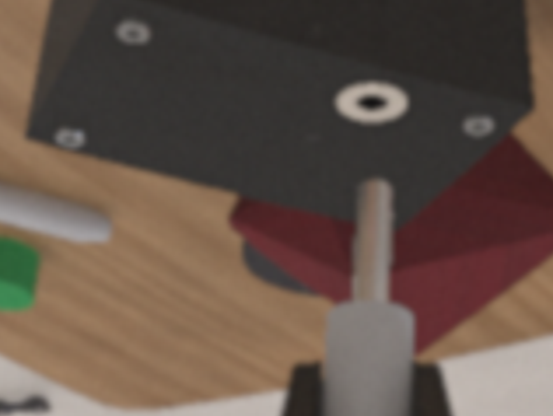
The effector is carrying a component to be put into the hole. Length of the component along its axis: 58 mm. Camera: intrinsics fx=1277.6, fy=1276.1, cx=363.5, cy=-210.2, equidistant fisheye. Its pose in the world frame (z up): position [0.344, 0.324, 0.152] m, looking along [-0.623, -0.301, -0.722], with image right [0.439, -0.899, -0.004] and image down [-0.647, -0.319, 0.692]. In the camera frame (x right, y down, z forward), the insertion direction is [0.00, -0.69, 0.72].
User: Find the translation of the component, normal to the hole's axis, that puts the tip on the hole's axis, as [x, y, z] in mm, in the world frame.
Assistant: [-2.4, -0.8, 0.0]
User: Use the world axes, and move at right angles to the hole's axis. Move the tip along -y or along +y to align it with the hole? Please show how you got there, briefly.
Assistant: Move right ≈ -0.4 mm, along [0.44, -0.90, 0.00]
Move to the far side ≈ 2.5 mm, along [-0.90, -0.44, 0.00]
y: -0.4 × -0.9 + 2.5 × -0.44 = -0.7 mm
Answer: -y
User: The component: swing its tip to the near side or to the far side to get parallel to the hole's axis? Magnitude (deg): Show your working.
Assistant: If it were straight, the component would be seen about 62° from end-on
It's seen about 59° from end-on
Its back end leans 62 - 59 = 3° to the near side, so its tip points to the far side
Answer: Near side, 3 degrees
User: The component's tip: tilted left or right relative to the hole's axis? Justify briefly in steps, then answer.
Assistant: Tip at [374, 184]
20 mm back along its center line: [369, 334]
If it were straight, that would be at [375, 336]
The difference has a component of 5.4 px left
At about 8.91 px/mm, that's 5.4 / 8.91 = 0.6 mm
Its back end leans asin(0.6 / 20) = 2° that way, so its tip points right
Answer: Right
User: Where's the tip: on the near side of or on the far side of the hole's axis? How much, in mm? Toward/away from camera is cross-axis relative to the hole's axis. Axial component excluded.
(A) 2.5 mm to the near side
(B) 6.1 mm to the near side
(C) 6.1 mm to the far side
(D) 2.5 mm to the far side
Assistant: A
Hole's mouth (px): [372, 102]
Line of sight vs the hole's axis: 58 degrees
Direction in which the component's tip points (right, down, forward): [0.03, -0.67, 0.75]
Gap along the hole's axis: 13.5 mm
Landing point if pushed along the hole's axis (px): [374, 92]
